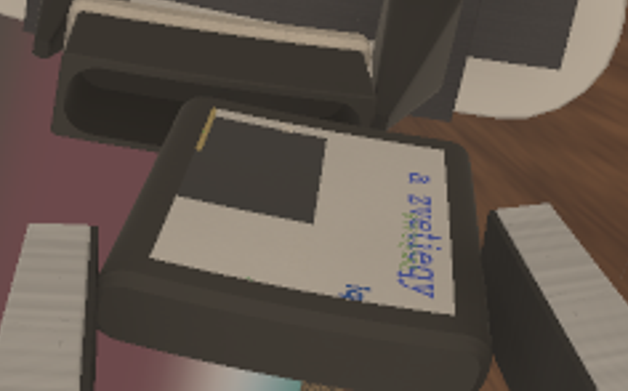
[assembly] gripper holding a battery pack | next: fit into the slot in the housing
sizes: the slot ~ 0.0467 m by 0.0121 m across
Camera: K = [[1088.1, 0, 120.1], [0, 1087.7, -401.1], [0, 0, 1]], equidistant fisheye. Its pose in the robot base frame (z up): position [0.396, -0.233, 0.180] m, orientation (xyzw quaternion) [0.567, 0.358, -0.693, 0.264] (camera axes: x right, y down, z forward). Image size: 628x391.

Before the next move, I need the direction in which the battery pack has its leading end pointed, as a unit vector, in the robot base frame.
[-0.60, -0.79, -0.14]

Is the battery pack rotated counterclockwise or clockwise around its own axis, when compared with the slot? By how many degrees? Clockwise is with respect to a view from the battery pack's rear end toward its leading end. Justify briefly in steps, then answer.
Across its leading end, its midline runs from (187,118) to (458,168)
Matched to the slot, that would run from (187,119) to (458,167)
So it's rolled about 0°
Answer: 0 degrees

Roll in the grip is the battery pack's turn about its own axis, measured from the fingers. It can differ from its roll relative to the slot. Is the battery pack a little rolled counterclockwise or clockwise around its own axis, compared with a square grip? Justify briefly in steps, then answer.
Across its leading end, its midline runs from (187,118) to (458,168)
Square in the fingers, that would run from (185,135) to (461,151)
So it's rolled about 8° clockwise
Answer: clockwise

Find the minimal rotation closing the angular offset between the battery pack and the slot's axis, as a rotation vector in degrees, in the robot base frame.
[-7, 5, 0]

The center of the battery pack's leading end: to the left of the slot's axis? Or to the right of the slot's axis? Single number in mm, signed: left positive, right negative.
-16.4

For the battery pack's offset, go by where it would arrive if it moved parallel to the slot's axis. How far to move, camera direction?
3.2 mm toward the camera.

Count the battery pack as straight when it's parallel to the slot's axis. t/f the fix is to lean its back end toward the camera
false
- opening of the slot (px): (213,120)
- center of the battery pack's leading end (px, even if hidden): (322,146)
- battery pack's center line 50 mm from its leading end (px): (290,335)
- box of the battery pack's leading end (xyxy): [188, 102, 458, 185]
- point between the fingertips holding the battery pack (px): (293,274)
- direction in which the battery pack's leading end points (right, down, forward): [0.24, 0.04, 0.97]
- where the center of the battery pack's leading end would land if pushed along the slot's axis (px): (319,128)
